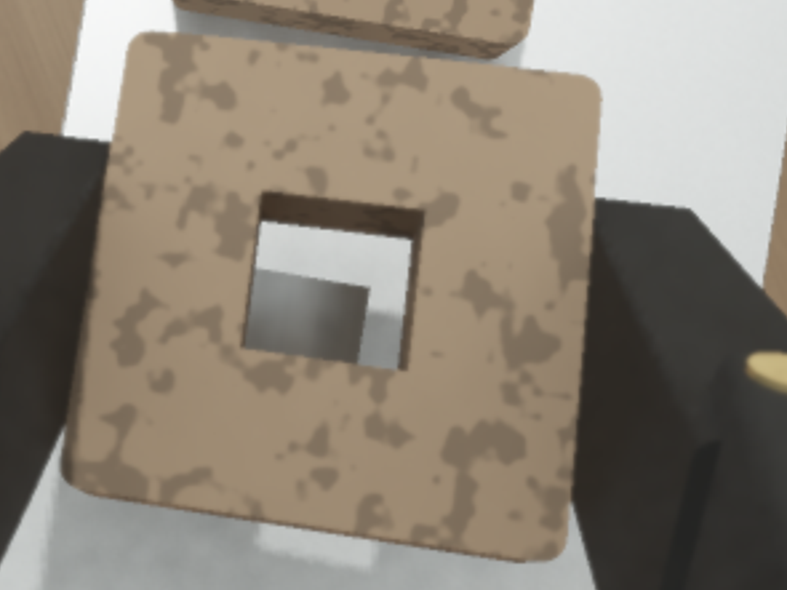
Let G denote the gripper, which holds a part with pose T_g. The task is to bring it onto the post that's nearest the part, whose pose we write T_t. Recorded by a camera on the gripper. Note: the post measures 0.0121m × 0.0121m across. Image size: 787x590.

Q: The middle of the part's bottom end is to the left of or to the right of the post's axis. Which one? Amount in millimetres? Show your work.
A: Leading end at (327, 303), post at (302, 334)
Gap along the axis ≈ 18.2 mm
Pushed straight on, it lands at (305, 301)
Its miss has a component of 2.9 px to the right
Scale that way ≈ 9.68 px/mm
Offset = 2.9 / 9.68 = 0.3 mm
Answer: 0.3 mm right
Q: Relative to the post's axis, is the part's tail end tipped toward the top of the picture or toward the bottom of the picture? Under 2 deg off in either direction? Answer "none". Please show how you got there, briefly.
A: Leading end at (327, 303)
10 mm back along its center line: (332, 280)
If it were straight, that would be at (341, 304)
The difference has a component of 24.3 px toward the top of the picture
At about 11.97 px/mm, that's 24.3 / 11.97 = 2.0 mm
Its tail end leans asin(2.0 / 10) = 12° that way, so its leading end points toward the bottom of the picture
Answer: Up
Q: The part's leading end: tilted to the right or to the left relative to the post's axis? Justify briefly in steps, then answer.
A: Leading end at (327, 303)
10 mm back along its center line: (332, 280)
If it were straight, that would be at (341, 304)
The difference has a component of 8.7 px to the left
At about 12.05 px/mm, that's 8.7 / 12.05 = 0.7 mm
Its tail end leans asin(0.7 / 10) = 4° that way, so its leading end points to the right
Answer: Right
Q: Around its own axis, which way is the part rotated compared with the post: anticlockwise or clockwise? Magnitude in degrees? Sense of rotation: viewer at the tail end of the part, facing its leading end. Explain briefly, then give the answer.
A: Across its leading end, its midline runs from (107, 274) to (557, 333)
Matched to the post, that would run from (108, 267) to (557, 340)
So it's rolled about 2° anticlockwise
Answer: 2 deg anticlockwise
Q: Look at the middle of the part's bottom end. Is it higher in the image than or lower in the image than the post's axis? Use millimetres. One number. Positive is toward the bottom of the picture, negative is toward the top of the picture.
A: -3.5
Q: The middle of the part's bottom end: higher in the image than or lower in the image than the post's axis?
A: Higher
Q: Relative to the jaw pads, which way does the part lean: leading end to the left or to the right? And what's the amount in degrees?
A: 0 deg
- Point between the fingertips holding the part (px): (330, 271)
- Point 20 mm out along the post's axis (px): (326, 342)
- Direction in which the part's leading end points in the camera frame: [0.12, 0.24, 0.96]
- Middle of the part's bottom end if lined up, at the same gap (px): (324, 342)
